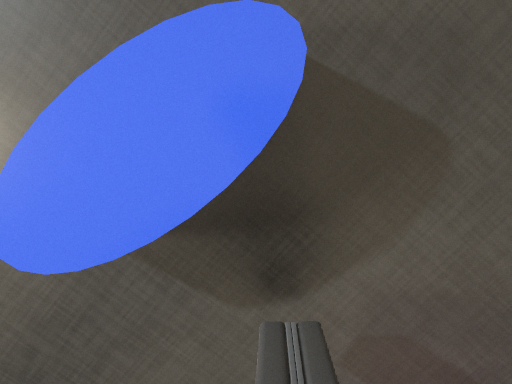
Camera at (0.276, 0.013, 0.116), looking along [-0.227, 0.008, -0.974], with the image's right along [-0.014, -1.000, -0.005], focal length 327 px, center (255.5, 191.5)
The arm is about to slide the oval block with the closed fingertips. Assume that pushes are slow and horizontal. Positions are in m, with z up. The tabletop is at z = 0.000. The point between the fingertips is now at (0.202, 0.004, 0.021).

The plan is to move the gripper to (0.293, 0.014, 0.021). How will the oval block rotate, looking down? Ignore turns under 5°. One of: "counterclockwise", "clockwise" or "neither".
counterclockwise

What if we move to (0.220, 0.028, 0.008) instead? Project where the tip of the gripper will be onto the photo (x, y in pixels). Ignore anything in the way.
(218, 274)

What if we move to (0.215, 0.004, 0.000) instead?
(285, 277)
